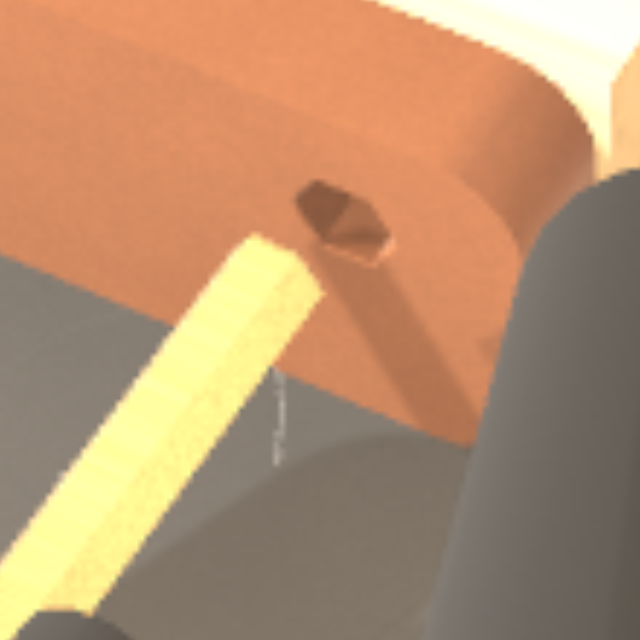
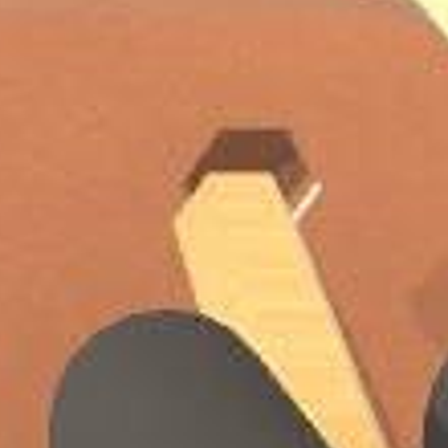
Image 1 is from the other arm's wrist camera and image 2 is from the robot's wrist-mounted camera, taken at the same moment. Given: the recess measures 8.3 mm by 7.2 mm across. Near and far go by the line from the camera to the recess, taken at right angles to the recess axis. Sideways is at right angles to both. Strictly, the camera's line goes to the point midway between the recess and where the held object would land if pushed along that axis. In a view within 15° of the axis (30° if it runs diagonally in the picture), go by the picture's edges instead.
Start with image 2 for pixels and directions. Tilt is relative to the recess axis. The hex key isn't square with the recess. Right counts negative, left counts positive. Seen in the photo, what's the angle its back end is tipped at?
3°

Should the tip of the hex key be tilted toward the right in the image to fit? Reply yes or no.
no
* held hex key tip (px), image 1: [280, 268]
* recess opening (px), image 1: [343, 223]
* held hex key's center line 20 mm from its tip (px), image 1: [127, 476]
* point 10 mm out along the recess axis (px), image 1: [273, 322]
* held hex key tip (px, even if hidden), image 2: [233, 220]
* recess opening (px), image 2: [250, 185]
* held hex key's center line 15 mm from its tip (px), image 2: [272, 327]
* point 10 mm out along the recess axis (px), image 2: [282, 244]
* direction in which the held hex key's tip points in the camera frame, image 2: [0.04, -0.47, 0.88]
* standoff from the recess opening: 5 mm
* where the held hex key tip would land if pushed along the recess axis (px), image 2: [217, 188]
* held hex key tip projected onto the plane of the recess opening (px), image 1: [318, 215]
